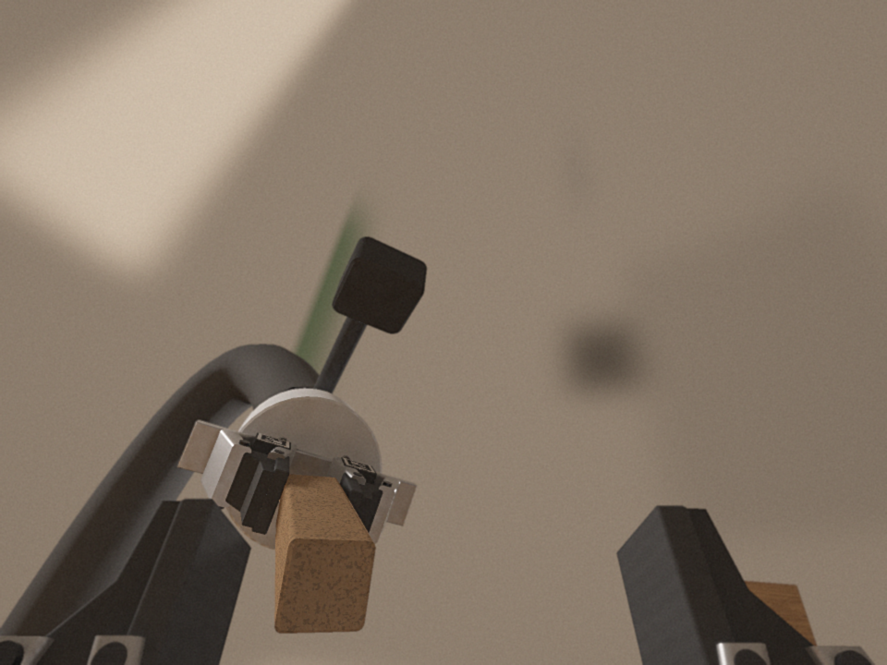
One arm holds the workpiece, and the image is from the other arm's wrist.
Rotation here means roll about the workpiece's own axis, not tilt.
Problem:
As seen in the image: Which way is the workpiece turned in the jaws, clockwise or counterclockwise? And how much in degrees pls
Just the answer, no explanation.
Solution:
11° counterclockwise
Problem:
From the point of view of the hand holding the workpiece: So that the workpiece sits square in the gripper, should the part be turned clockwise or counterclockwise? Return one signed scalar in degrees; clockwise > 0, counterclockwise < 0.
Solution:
-11
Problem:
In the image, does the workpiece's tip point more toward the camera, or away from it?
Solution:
toward
